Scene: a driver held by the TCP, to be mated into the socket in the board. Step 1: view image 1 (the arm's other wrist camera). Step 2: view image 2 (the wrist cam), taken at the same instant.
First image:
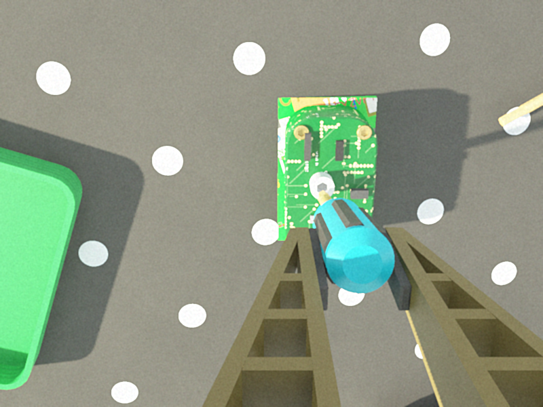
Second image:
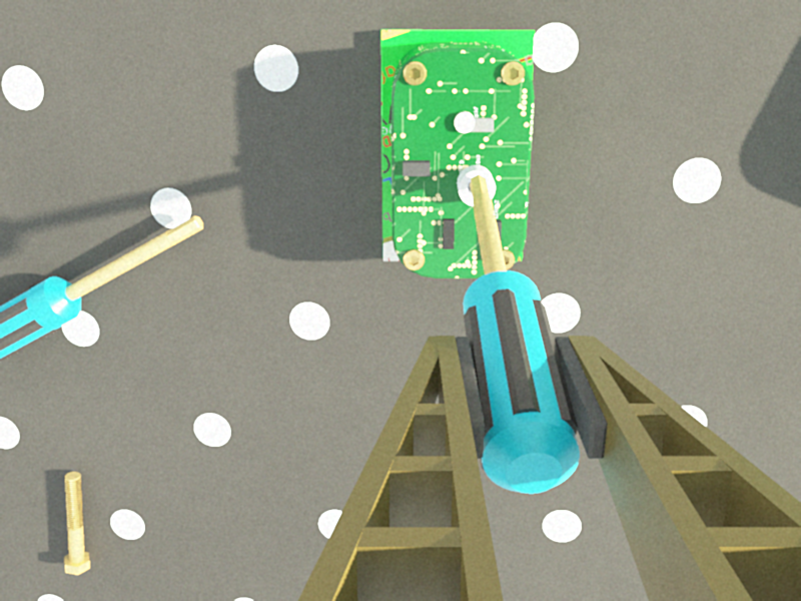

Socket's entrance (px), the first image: (322, 188)
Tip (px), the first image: (322, 195)
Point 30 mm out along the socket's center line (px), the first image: (330, 220)
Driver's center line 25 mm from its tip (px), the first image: (329, 207)
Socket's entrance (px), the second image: (476, 188)
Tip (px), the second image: (478, 181)
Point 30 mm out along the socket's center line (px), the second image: (489, 224)
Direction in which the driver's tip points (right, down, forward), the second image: [-0.01, -0.56, 0.83]
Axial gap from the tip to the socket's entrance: 2.1 mm
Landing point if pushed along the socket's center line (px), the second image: (477, 179)
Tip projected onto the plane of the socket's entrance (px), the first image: (322, 193)
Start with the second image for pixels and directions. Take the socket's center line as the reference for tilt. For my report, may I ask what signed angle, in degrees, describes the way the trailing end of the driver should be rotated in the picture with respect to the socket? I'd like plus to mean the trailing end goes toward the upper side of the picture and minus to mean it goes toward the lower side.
+12°
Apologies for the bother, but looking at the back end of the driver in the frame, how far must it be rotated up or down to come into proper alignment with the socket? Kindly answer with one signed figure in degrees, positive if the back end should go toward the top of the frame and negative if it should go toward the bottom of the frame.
+12°
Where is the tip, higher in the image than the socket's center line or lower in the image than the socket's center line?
Higher
